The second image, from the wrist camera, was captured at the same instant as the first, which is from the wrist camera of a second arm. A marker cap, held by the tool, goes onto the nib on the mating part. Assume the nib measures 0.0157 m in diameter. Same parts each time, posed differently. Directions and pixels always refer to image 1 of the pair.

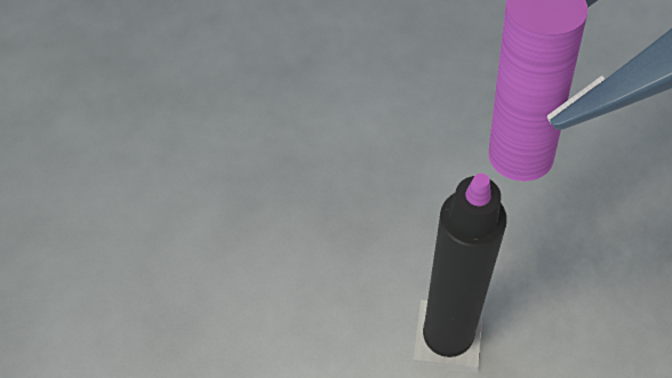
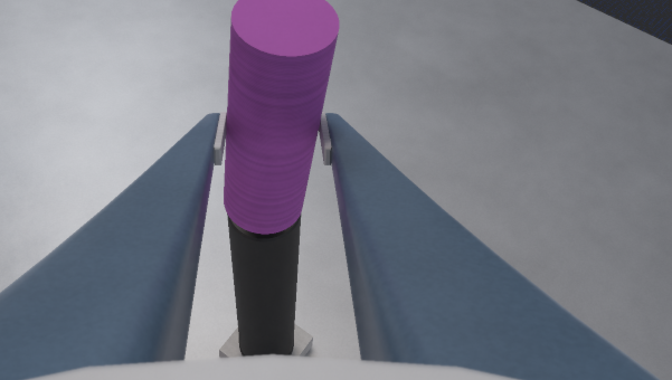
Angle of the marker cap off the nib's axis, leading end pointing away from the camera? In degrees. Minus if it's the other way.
-3
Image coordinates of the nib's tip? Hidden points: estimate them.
(481, 179)
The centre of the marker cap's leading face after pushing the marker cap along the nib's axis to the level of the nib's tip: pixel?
(519, 161)
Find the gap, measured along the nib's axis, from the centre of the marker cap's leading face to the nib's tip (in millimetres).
3.0 mm

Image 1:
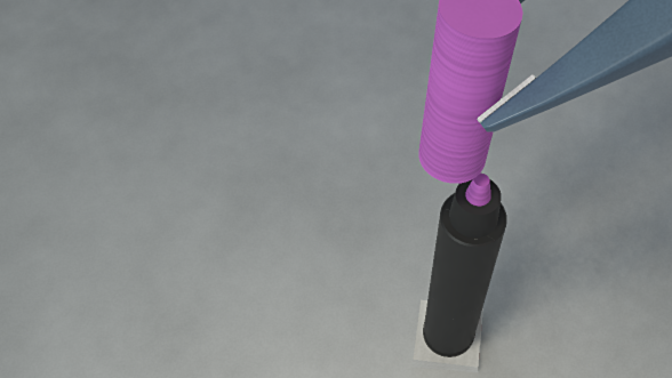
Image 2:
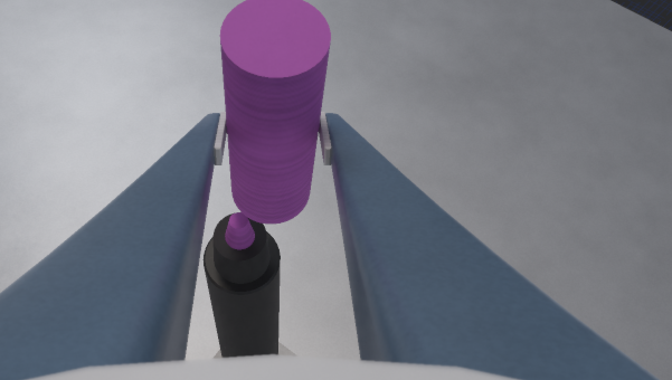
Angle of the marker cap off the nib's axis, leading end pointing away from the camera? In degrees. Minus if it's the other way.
-2
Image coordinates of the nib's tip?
(481, 179)
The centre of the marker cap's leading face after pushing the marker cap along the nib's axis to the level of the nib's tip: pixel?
(450, 167)
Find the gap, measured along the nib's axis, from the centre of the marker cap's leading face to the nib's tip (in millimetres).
5.8 mm

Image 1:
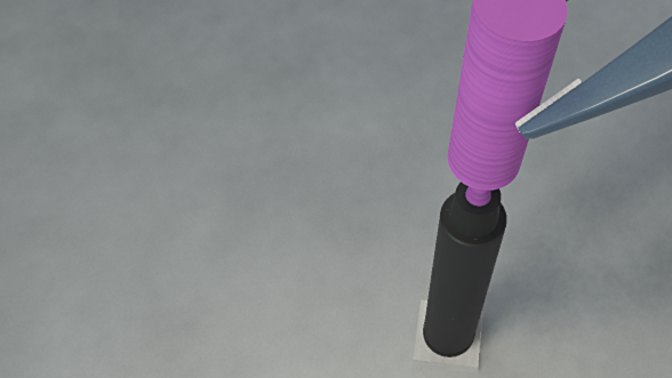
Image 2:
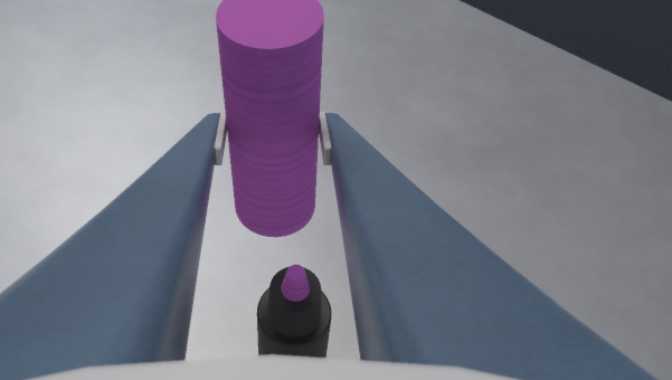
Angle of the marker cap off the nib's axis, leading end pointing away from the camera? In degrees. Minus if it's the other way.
1
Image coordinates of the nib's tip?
(481, 179)
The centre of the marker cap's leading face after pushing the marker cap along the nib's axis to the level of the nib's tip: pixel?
(475, 202)
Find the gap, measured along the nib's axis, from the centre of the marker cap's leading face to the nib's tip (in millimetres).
22.0 mm

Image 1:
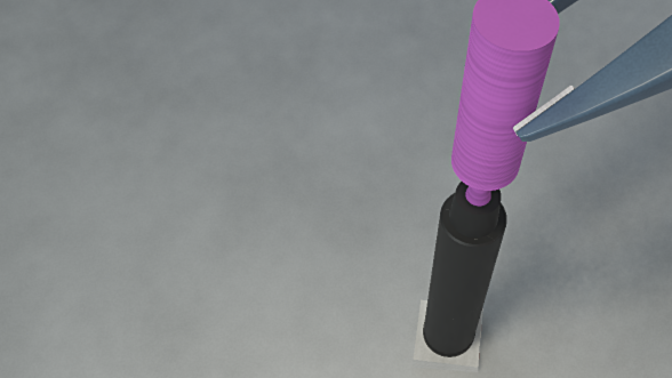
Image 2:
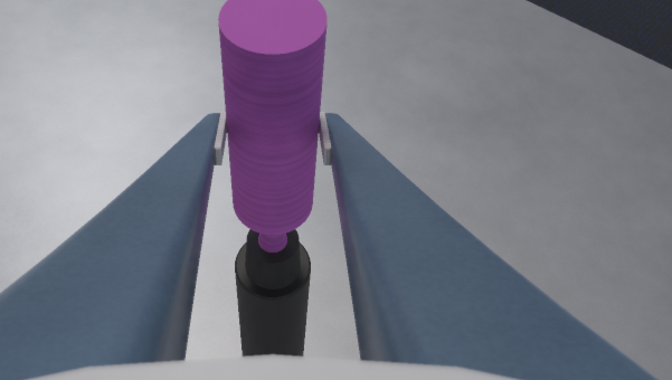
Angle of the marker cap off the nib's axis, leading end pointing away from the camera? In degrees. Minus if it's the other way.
0
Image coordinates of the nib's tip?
(481, 179)
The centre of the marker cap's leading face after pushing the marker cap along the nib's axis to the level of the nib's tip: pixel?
(481, 179)
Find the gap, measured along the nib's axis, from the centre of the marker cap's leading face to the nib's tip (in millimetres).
9.3 mm
